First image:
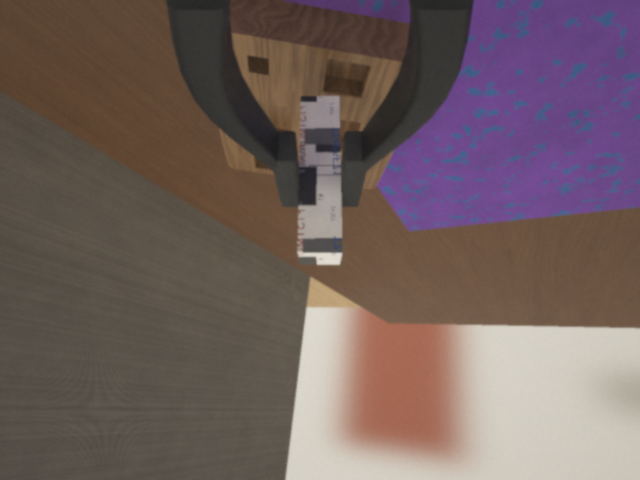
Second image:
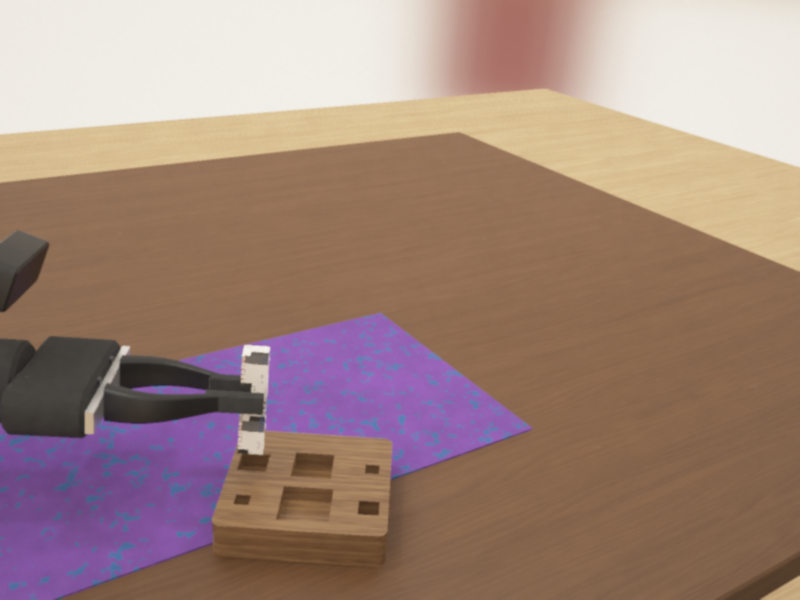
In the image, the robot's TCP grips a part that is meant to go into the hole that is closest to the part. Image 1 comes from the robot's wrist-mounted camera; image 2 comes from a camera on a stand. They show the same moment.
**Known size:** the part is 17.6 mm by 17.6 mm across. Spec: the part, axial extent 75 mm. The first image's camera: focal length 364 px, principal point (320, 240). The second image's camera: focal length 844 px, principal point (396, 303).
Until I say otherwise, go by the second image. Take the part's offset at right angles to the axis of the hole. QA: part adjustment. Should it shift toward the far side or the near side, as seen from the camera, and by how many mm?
Far side, 11 mm
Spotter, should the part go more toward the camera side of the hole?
No
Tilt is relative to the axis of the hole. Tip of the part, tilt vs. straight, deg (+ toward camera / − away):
6°
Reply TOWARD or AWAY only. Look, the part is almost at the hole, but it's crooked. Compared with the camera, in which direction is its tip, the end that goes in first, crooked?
TOWARD
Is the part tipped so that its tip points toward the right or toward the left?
Its tip points toward the left.
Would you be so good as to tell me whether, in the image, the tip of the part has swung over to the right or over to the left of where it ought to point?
It has swung 4° over to the left.
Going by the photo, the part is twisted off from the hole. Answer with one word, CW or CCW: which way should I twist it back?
CW
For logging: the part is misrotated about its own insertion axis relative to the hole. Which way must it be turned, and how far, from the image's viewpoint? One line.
clockwise 6 degrees
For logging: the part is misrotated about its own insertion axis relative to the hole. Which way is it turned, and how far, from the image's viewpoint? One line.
counterclockwise 6 degrees
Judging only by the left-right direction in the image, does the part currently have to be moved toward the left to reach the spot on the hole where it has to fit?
No
